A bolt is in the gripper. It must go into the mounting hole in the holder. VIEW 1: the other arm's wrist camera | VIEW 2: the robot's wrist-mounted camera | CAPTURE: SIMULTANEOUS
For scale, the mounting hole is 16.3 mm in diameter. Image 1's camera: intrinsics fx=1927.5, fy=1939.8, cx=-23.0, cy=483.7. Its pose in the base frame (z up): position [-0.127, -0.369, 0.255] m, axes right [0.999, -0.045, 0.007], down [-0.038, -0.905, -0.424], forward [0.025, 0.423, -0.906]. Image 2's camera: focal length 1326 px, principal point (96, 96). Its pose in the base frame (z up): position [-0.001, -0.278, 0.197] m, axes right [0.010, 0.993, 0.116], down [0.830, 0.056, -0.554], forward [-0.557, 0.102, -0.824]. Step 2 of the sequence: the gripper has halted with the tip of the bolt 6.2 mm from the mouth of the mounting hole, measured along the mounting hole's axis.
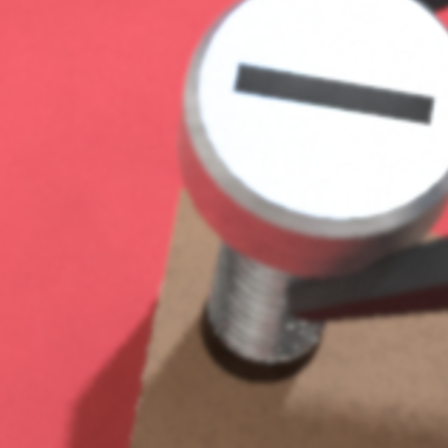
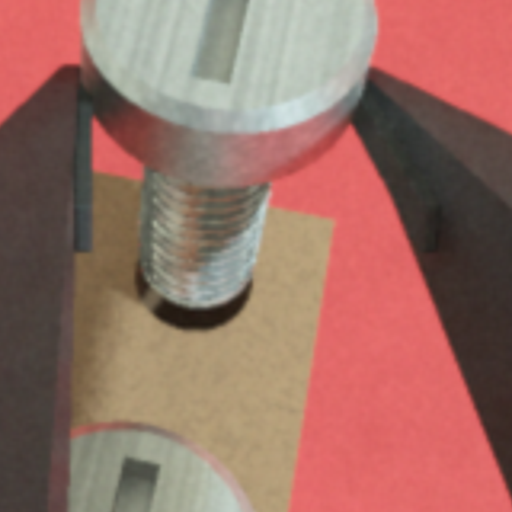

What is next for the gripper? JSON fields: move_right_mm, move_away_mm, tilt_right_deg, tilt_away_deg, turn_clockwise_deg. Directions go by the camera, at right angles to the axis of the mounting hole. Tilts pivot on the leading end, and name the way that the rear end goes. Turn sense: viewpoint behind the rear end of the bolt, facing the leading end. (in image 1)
{"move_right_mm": -0.1, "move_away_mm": -0.1, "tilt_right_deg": 0, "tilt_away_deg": 0, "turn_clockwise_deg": 0}
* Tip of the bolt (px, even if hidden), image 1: (268, 307)
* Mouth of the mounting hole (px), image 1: (261, 326)
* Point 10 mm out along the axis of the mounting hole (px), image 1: (270, 295)
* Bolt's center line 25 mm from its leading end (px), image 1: (295, 220)
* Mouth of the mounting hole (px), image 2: (193, 277)
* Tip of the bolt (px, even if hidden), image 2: (196, 256)
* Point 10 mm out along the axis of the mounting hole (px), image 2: (198, 242)
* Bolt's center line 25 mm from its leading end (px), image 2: (209, 155)
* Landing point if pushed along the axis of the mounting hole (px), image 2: (193, 278)
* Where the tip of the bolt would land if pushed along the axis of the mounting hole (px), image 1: (262, 326)
